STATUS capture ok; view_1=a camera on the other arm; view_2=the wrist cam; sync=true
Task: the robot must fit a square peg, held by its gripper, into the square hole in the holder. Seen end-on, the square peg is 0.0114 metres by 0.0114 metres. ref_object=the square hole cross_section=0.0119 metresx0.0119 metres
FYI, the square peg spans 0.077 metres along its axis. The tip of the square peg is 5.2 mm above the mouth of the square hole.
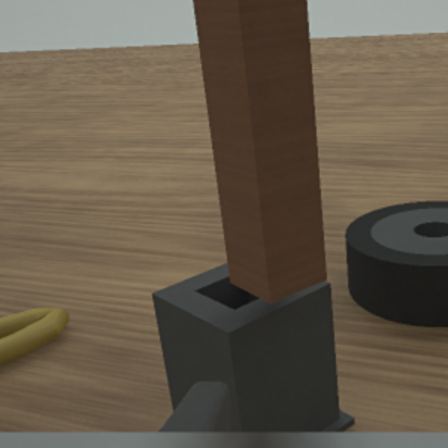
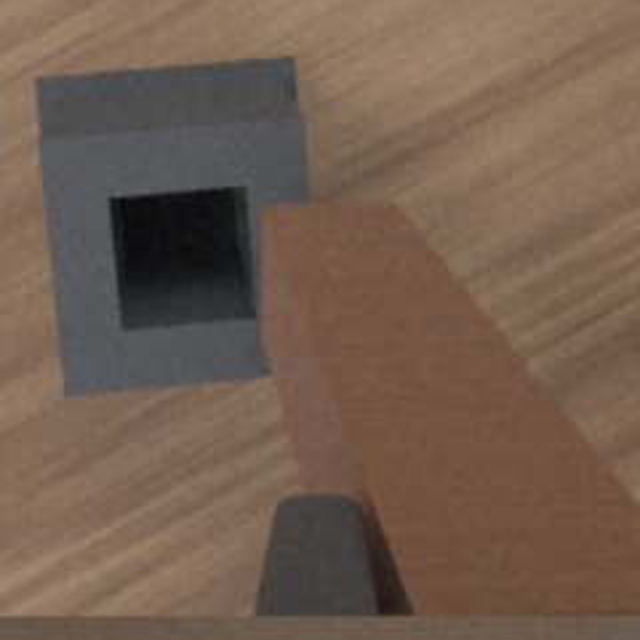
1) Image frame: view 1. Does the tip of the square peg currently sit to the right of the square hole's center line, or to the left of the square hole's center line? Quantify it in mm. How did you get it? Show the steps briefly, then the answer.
Leading end at (278, 281), square hole at (240, 288)
Gap along the axis ≈ 5.2 mm
Pushed straight in, it lands at (281, 309)
Its miss has a component of 37.8 px to the right
Scale that way ≈ 5.81 px/mm
Offset = 37.8 / 5.81 = 6.5 mm
So: right, 6.5 mm

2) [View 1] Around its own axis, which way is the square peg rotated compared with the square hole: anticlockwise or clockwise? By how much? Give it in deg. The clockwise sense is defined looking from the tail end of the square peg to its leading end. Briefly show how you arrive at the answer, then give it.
Across its leading end, its midline runs from (249, 292) to (305, 270)
Matched to the square hole, that would run from (251, 293) to (303, 269)
So it's rolled about 4° clockwise
So: clockwise, 4°

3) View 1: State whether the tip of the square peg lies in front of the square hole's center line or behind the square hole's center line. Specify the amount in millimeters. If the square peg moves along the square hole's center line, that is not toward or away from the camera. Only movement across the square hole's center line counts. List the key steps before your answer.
View 1: leading end at (278, 281), square hole at (240, 288)
View 2: leading end at (328, 269), square hole at (183, 258)
Let g be the gap along the axis, d the offset away from view 1's camera, and s the offset to the right in view 1
s ≈ 6.5 mm
In view 1 it looks 0.4 mm out along the axis: 0.91 g + 0.42 d - 0.01 s = 0.4
In view 2 it looks 12.1 mm across the axis (right is positive): -0.79 d + 0.61 s = 12.1
Solving: g = 5.3 mm, d = -10.3 mm
So: in front, 10.3 mm
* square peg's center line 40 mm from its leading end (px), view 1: (251, 23)
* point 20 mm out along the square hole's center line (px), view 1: (226, 180)
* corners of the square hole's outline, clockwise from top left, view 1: (194, 290), (245, 269), (287, 285), (234, 309)
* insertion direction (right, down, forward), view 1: [0.08, 0.92, 0.38]
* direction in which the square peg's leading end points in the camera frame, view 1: [0.08, 0.92, 0.38]
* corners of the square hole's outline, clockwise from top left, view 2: (108, 197), (245, 185), (256, 318), (121, 330)
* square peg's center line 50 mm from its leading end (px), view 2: (433, 485)
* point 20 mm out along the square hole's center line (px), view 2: (189, 319)
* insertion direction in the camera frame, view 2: [-0.08, -0.18, 0.98]
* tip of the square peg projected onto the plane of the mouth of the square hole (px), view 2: (321, 255)

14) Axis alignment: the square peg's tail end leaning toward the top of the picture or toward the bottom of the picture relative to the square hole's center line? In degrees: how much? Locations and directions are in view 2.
0°

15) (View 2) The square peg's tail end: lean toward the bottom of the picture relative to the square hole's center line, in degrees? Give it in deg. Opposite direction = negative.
0
